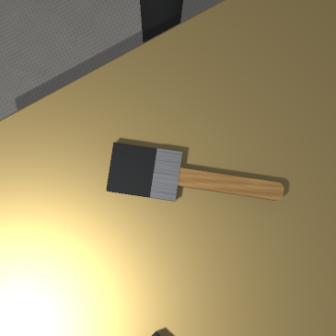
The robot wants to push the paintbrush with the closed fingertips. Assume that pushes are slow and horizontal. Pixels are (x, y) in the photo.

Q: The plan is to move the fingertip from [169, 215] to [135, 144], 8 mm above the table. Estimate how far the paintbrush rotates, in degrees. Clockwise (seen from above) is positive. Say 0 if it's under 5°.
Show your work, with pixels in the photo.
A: In the photo, it goes mostly up.
The center of mass is at [177, 176].
The push's line passes left of the center of mass.
Pushing up, left of the center of mass, turns it clockwise.
Answer: 27
